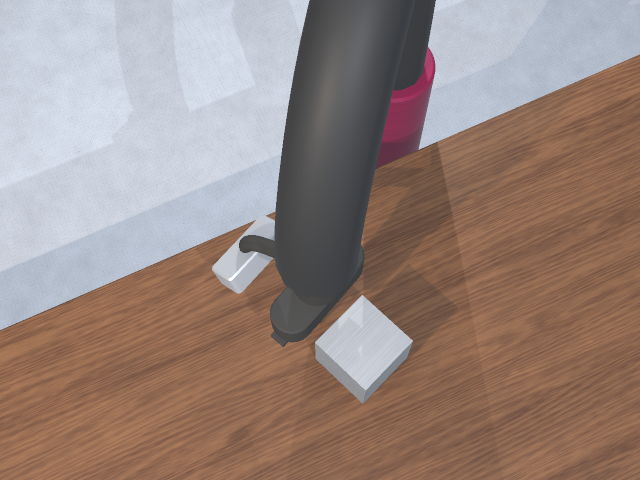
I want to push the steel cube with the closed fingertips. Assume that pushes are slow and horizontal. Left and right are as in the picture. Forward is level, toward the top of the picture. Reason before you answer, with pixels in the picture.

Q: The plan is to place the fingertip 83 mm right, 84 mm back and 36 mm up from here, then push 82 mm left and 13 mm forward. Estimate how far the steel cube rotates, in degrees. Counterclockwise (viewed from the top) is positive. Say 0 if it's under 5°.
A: Center of mass: (362, 350)
Path: (412, 400) to (319, 385)
Looking along the push, its line passes 42 mm left of the center of mass.
Pushing on the left turns it clockwise.
Answer: -38
